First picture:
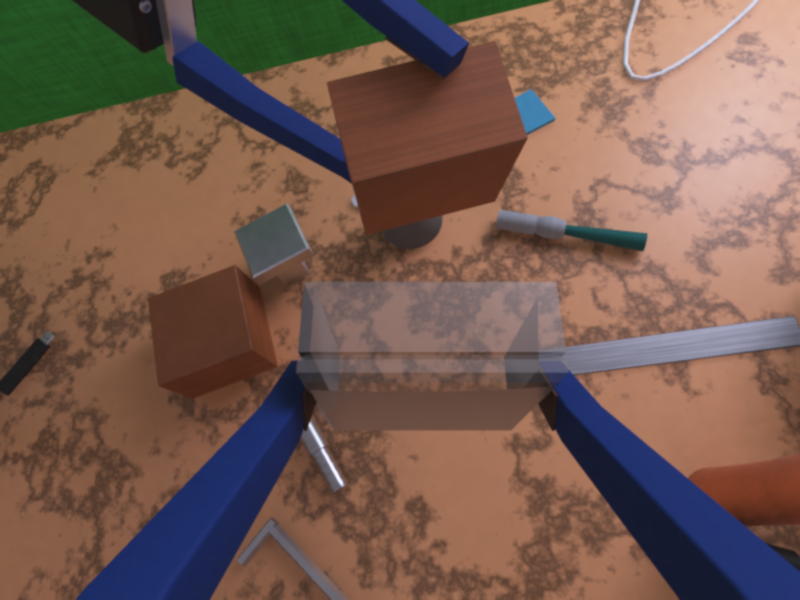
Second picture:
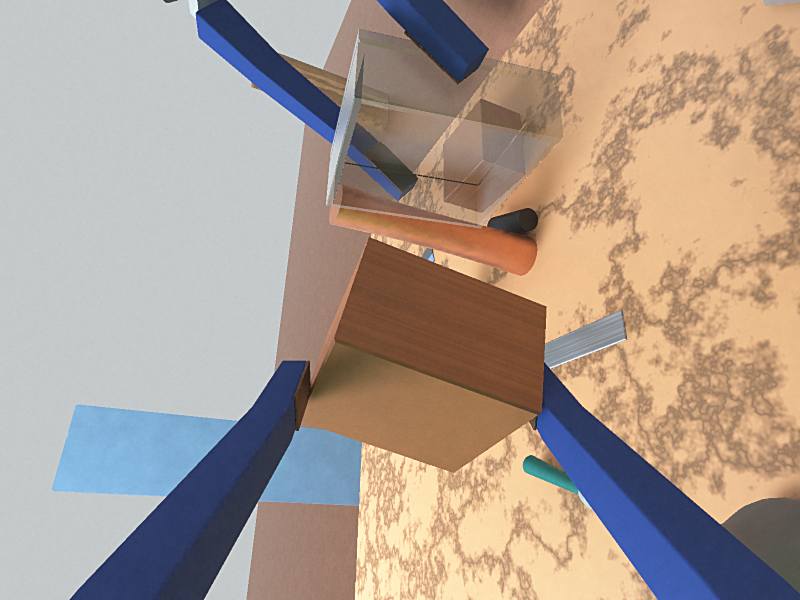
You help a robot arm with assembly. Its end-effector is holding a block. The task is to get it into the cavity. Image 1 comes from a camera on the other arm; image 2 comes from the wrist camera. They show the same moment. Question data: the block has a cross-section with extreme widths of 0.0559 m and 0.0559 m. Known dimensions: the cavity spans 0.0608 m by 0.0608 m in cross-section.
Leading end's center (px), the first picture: (435, 194)
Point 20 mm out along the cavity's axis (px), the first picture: (424, 270)
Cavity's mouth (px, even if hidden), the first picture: (425, 326)

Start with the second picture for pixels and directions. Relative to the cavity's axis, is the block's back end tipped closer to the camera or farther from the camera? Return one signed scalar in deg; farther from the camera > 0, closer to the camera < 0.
-19

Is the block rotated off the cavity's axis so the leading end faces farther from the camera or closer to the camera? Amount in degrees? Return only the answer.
Farther, 19 degrees

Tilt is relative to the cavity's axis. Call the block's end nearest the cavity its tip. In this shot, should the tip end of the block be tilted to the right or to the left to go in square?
It should be tilted to the left.

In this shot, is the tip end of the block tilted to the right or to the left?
It's tilted to the right.
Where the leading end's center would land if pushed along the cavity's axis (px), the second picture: (427, 183)
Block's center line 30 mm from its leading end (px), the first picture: (413, 119)
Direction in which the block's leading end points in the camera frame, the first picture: [0.26, 0.95, -0.16]
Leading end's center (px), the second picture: (426, 319)
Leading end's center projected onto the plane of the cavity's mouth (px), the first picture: (440, 327)
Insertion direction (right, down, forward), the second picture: [0.03, -0.94, 0.33]
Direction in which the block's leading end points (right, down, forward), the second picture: [0.20, -0.77, 0.61]

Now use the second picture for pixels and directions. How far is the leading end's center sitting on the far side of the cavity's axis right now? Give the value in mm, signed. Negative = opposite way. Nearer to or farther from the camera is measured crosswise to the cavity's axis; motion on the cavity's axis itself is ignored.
+4.8
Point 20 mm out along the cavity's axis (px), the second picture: (429, 227)
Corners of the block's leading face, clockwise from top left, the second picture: (371, 237), (543, 305), (467, 380), (330, 330)

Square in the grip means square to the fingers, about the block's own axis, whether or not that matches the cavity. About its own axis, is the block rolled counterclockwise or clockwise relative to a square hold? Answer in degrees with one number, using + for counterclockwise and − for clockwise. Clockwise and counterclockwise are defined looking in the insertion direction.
-18
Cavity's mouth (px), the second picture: (430, 176)
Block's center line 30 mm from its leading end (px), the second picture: (408, 400)

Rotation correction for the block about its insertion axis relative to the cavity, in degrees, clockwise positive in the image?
-2

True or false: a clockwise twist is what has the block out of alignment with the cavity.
True
